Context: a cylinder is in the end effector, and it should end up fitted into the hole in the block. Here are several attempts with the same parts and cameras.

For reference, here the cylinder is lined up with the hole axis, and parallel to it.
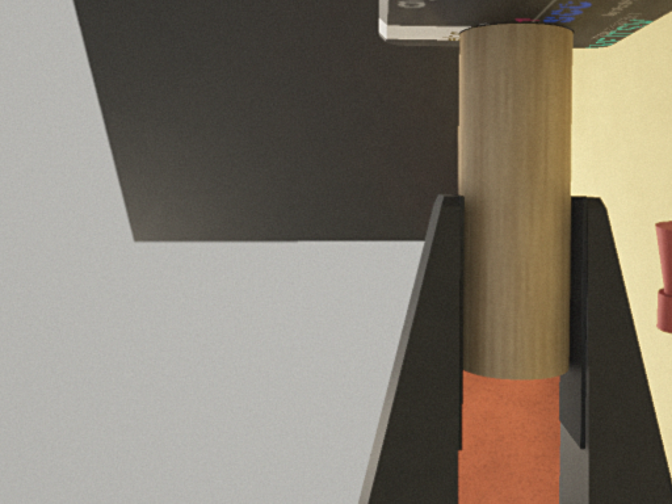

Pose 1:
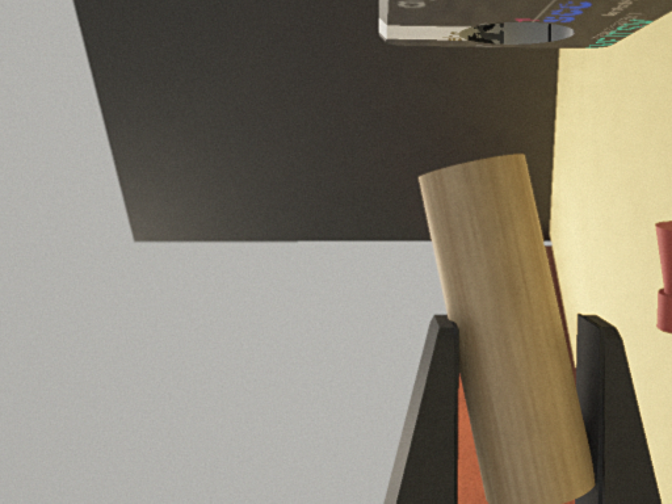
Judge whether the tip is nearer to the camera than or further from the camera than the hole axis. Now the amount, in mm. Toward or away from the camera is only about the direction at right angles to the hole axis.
further, 3.3 mm

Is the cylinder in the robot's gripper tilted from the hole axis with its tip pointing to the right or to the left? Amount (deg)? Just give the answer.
left, 12.7°

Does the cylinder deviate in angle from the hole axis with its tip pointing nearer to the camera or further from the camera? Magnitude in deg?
further, 4.1°

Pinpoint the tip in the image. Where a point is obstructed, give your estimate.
[471, 166]

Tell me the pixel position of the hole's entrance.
[515, 34]

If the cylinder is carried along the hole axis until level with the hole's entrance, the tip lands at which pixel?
[472, 38]

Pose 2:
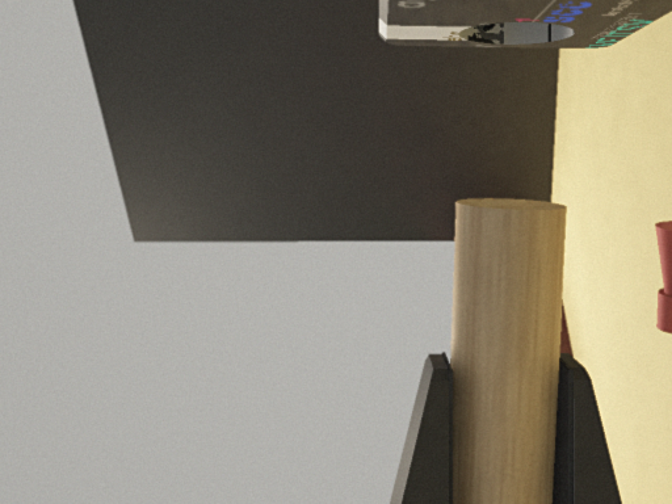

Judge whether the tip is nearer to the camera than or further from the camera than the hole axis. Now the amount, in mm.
further, 1.9 mm

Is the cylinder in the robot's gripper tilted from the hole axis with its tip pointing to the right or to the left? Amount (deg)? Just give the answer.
right, 1.9°

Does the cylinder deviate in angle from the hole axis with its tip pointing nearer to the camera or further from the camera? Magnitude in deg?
nearer, 3.6°

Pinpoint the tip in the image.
[511, 203]

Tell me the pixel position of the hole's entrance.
[515, 34]

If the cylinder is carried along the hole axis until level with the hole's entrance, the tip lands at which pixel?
[512, 36]

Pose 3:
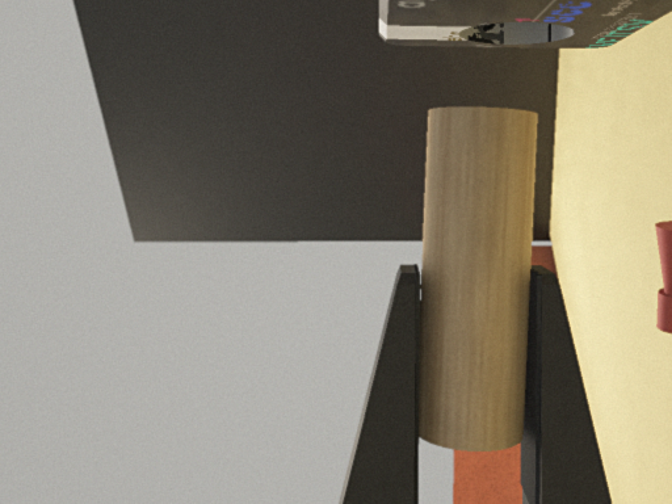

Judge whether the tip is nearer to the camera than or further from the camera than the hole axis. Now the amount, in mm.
further, 2.8 mm

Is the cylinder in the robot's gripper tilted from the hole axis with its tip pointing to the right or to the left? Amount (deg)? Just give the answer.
right, 1.9°

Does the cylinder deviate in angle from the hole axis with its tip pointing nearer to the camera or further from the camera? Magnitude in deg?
further, 0.5°

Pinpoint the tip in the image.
[482, 112]

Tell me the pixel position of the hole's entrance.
[515, 34]

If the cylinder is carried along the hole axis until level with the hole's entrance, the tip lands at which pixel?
[483, 38]

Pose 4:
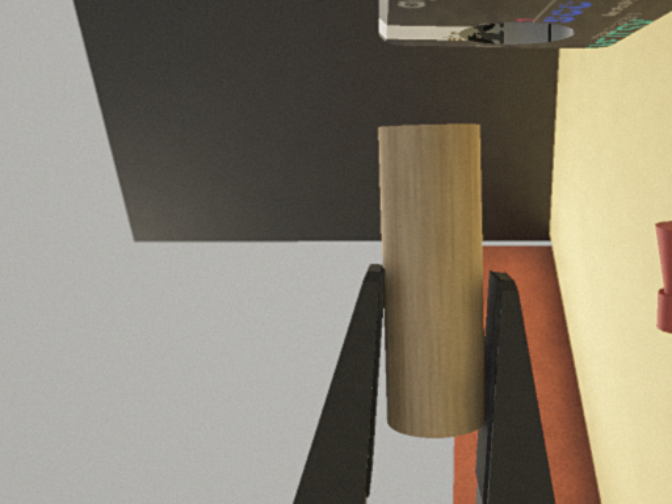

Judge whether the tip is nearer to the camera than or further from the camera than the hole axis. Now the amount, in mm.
further, 10.5 mm

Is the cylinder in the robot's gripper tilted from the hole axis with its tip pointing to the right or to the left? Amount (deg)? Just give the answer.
left, 1.8°

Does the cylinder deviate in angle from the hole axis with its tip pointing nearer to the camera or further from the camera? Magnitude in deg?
nearer, 2.5°

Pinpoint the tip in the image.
[429, 126]

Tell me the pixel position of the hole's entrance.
[515, 34]

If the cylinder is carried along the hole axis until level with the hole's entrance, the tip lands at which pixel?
[429, 47]

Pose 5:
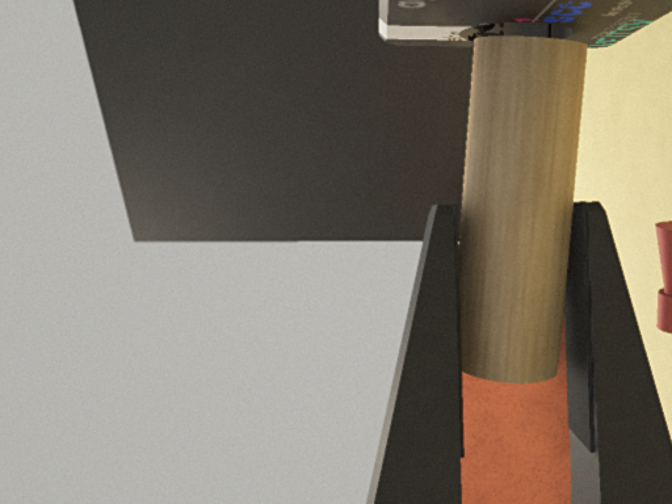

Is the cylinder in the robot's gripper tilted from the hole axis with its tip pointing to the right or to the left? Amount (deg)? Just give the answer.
right, 4.2°

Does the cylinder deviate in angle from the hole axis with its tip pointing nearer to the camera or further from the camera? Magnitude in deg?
nearer, 4.5°

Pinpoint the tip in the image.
[530, 42]

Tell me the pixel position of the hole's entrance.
[515, 34]

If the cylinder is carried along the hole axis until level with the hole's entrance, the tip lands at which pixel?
[530, 33]
